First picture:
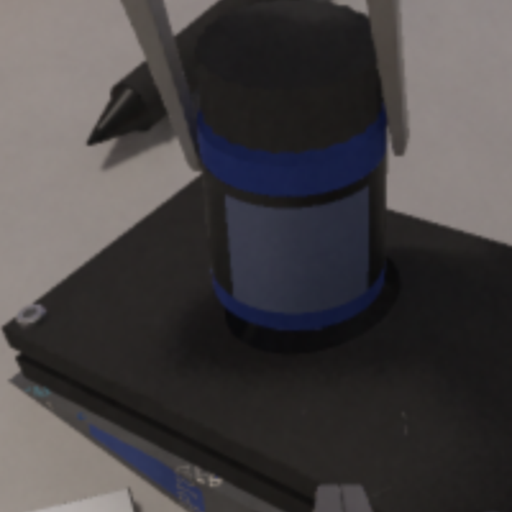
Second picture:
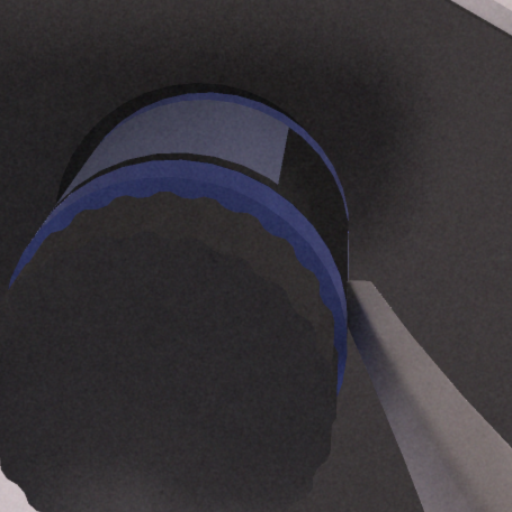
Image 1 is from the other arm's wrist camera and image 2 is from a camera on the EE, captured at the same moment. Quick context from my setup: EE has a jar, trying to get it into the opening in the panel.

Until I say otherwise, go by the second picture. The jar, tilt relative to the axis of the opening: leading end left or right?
Right
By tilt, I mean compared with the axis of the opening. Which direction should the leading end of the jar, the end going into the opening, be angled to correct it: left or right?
left
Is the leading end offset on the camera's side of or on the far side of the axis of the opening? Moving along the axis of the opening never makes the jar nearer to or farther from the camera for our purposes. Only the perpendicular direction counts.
Camera's side
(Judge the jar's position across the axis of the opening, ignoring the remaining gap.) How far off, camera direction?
1.0 mm too close to the camera.
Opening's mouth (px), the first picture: (311, 295)
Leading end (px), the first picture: (298, 282)
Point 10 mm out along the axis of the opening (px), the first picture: (301, 256)
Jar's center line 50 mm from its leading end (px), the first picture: (290, 58)
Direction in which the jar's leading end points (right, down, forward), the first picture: [0.05, 0.70, 0.71]
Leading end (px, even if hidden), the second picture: (210, 222)
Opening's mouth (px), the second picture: (195, 221)
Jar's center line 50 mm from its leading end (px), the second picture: (155, 389)
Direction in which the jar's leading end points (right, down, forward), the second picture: [0.19, -0.34, 0.92]
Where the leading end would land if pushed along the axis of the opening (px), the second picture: (207, 211)
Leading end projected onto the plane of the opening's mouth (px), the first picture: (303, 299)
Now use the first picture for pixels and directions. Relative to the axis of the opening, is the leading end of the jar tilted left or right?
Left
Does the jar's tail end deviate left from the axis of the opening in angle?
No
